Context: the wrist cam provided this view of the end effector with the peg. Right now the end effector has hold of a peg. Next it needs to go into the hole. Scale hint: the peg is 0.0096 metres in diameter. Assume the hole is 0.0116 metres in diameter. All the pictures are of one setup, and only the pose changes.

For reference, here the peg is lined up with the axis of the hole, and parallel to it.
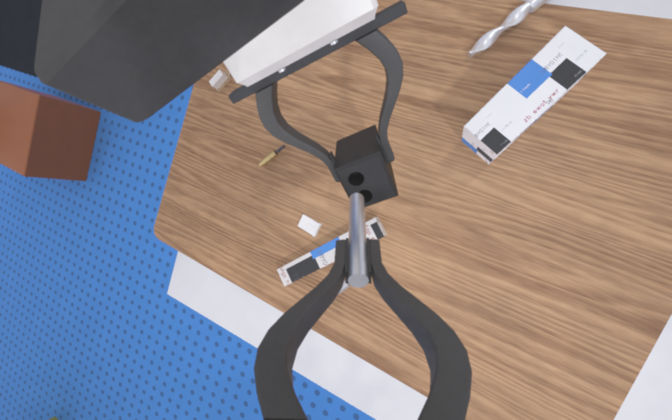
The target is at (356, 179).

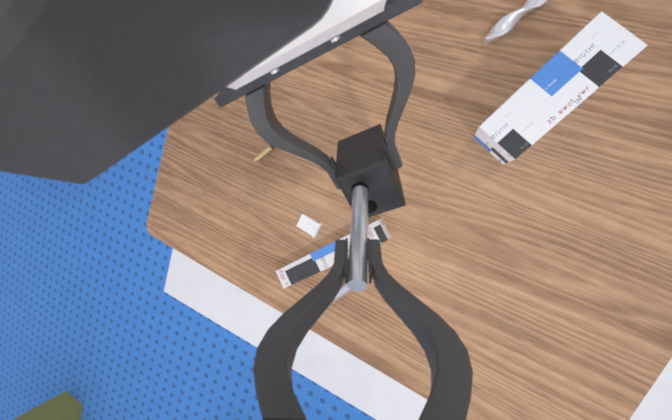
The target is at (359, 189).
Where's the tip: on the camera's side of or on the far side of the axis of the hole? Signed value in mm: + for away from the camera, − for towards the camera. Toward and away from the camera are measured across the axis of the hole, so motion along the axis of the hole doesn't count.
-1.8
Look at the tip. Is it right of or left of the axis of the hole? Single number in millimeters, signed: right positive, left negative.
+0.2
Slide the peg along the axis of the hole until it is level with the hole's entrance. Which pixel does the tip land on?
(360, 186)
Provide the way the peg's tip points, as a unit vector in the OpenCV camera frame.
[0.08, -0.68, 0.73]

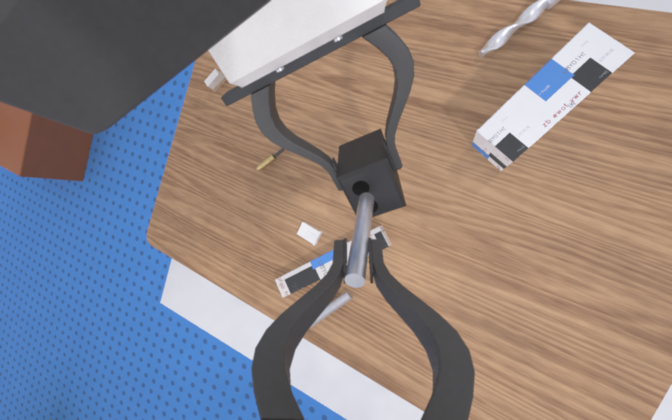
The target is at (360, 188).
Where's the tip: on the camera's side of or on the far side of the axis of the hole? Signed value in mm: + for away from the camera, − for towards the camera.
+3.3
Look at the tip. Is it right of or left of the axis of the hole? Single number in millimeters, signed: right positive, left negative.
+3.4
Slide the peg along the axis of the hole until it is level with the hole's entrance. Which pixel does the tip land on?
(366, 192)
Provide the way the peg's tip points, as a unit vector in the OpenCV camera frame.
[0.16, -0.58, 0.80]

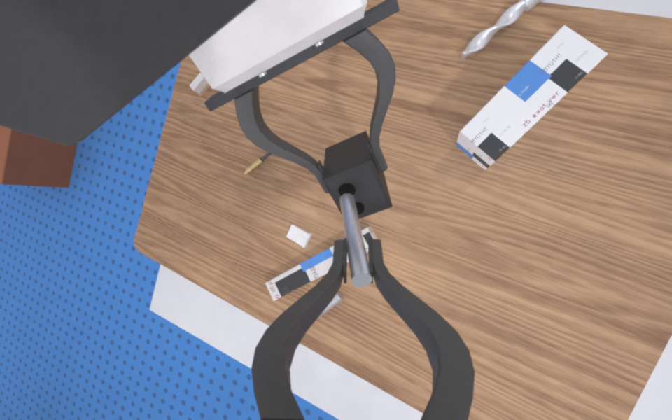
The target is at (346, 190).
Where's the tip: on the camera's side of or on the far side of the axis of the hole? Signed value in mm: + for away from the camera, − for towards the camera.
+2.0
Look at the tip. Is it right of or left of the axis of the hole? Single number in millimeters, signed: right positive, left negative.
-0.2
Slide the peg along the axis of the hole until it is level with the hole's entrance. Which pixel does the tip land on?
(346, 193)
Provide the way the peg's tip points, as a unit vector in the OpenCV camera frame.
[-0.07, -0.57, 0.82]

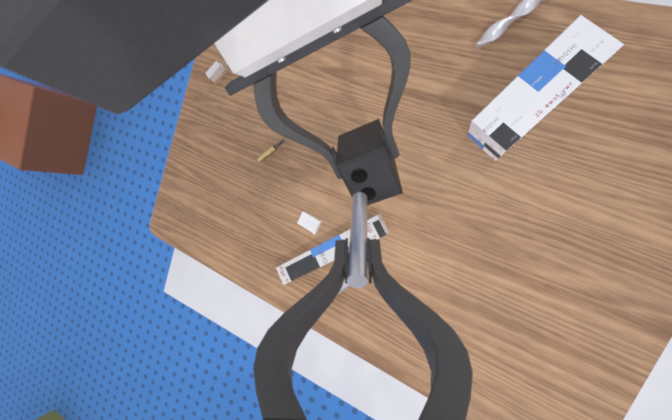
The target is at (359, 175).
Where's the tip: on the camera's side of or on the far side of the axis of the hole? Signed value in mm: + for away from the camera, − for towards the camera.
+5.6
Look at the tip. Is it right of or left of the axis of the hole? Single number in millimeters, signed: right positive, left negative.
-0.2
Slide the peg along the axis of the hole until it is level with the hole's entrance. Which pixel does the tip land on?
(359, 182)
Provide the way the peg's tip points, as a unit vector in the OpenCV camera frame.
[0.08, -0.59, 0.81]

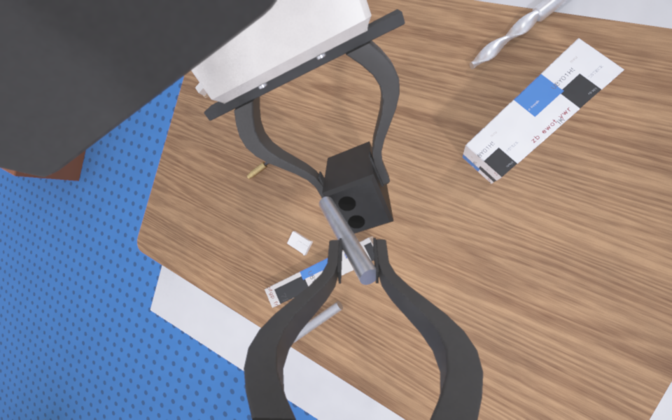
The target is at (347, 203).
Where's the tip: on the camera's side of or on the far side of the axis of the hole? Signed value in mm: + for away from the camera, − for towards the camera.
-0.6
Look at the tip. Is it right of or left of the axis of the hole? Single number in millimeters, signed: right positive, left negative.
-13.7
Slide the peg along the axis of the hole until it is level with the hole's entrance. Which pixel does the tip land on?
(326, 201)
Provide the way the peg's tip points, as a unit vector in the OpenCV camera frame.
[-0.32, -0.52, 0.79]

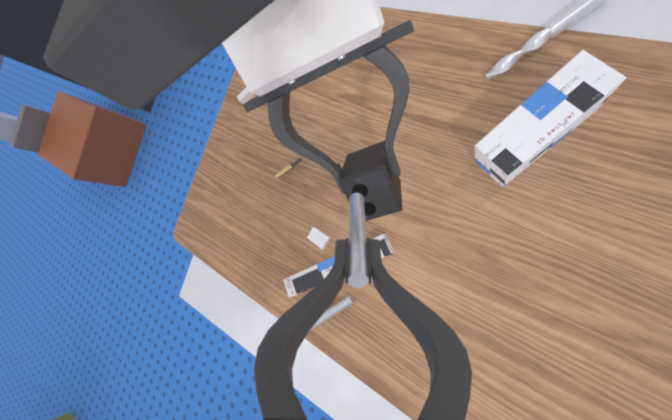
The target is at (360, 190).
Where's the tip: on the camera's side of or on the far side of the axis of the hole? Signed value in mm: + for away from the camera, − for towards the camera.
-5.9
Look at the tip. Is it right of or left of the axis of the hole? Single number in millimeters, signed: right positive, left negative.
-1.3
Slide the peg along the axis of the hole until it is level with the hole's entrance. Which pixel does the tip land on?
(359, 183)
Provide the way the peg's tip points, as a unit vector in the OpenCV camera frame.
[0.04, -0.58, 0.82]

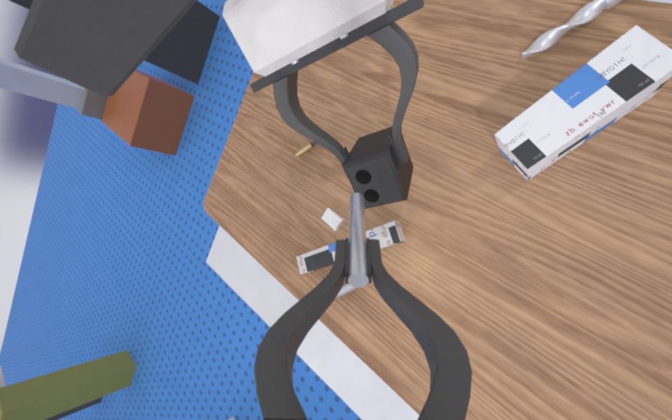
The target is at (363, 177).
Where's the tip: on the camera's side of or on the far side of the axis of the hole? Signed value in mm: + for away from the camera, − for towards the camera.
+2.2
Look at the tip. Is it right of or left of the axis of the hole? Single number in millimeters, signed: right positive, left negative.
+2.1
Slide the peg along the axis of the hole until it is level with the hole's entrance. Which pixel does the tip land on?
(364, 180)
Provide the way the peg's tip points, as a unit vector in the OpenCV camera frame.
[0.04, -0.58, 0.82]
